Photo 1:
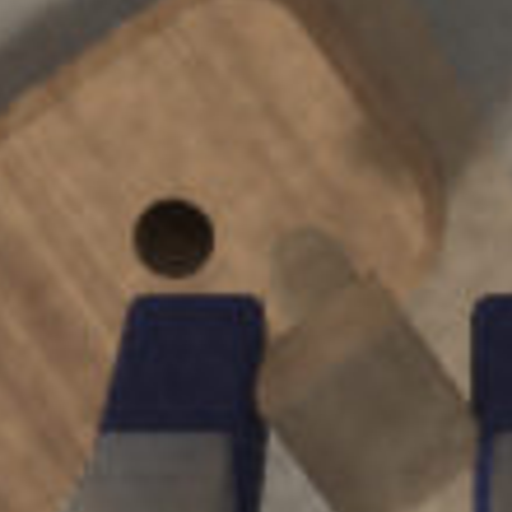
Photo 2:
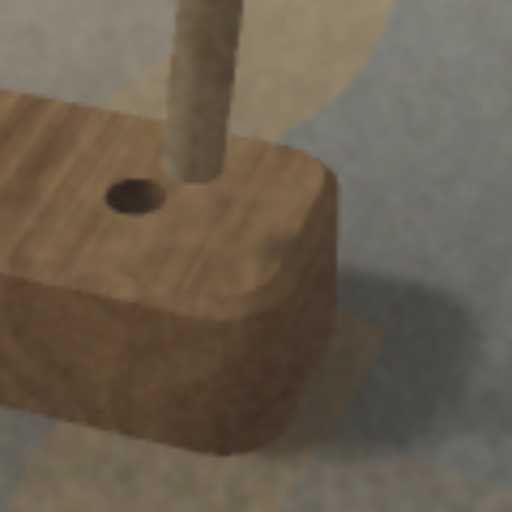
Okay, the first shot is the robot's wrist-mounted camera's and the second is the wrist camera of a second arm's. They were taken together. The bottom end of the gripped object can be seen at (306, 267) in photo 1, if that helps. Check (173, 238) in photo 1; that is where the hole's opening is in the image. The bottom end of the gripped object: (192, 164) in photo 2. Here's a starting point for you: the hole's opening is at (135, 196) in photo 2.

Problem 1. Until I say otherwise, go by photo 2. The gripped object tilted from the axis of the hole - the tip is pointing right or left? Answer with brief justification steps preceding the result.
Tip at (192, 164)
10 mm back along its center line: (200, 92)
If it were straight, that would be at (190, 89)
The difference has a component of 9.4 px right
At about 9.33 px/mm, that's 9.4 / 9.33 = 1.0 mm
Its tail end leans asin(1.0 / 10) = 6° that way, so its tip points left
=> Left
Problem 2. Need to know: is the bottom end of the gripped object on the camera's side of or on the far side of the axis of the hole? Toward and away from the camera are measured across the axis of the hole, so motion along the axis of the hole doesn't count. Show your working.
Tip at (192, 164), hole at (135, 196)
Gap along the axis ≈ 11.9 mm
Pushed straight in, it lands at (193, 249)
Its miss has a component of 54.3 px towards the camera
Scale that way ≈ 5.31 px/mm
Offset = 54.3 / 5.31 = 10.2 mm
=> Camera's side
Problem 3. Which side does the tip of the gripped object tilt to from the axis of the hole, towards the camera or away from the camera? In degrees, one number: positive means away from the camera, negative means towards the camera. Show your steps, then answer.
Tip at (192, 164)
10 mm back along its center line: (200, 92)
If it were straight, that would be at (190, 89)
The difference has a component of 3.1 px towards the camera
At about 5.29 px/mm, that's 3.1 / 5.29 = 0.6 mm
Its tail end leans asin(0.6 / 10) = 3° that way, so its tip points away from the camera
=> 3
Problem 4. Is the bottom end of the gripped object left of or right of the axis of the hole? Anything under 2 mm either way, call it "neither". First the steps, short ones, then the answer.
Tip at (192, 164), hole at (135, 196)
Gap along the axis ≈ 11.9 mm
Pushed straight in, it lands at (193, 249)
Its miss has a component of 56.2 px right
Scale that way ≈ 8.69 px/mm
Offset = 56.2 / 8.69 = 6.5 mm
=> Right
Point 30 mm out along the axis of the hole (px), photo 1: (139, 311)
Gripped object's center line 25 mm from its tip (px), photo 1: (328, 315)
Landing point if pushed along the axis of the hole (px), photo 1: (312, 240)
